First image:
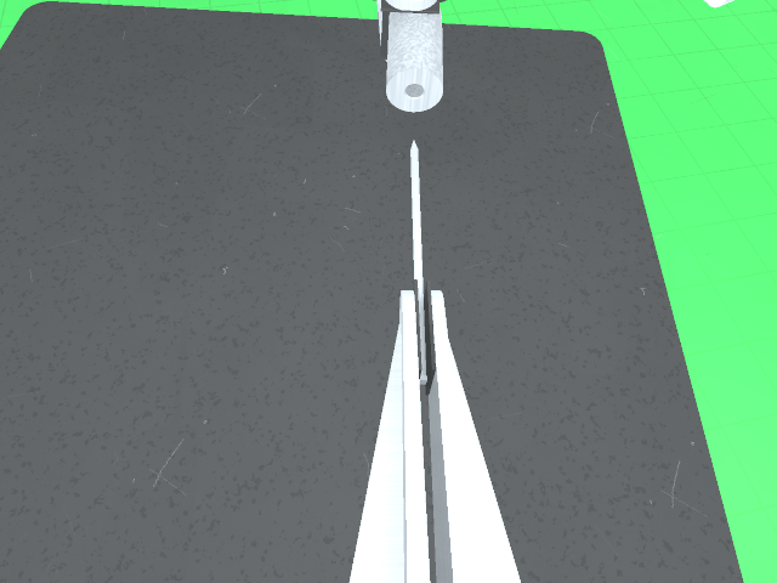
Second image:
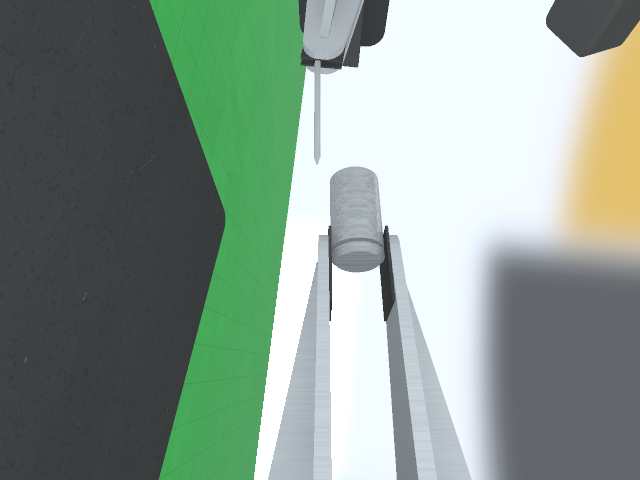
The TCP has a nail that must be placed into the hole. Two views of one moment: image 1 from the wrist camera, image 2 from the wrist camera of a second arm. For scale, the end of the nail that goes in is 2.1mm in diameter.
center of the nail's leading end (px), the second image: (317, 164)
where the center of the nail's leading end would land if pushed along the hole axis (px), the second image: (316, 180)
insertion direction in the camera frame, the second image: [0.00, 0.86, -0.51]
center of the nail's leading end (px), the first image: (413, 140)
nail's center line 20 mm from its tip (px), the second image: (317, 117)
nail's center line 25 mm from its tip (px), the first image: (416, 219)
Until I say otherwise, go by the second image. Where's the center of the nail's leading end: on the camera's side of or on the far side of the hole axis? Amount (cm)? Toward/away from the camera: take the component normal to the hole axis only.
0.1 cm to the camera's side
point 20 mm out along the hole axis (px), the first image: (413, 154)
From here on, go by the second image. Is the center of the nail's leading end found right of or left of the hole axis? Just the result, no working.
left
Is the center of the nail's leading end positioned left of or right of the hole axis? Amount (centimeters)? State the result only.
1.1 cm left
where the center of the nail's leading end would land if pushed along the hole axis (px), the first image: (414, 122)
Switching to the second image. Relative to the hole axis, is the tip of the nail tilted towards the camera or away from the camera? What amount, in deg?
2° away
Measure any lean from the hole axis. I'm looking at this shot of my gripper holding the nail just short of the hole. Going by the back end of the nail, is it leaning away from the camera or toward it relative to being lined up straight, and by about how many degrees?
Toward the camera, 2°
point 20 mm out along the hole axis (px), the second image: (351, 134)
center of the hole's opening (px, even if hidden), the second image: (353, 182)
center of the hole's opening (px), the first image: (414, 91)
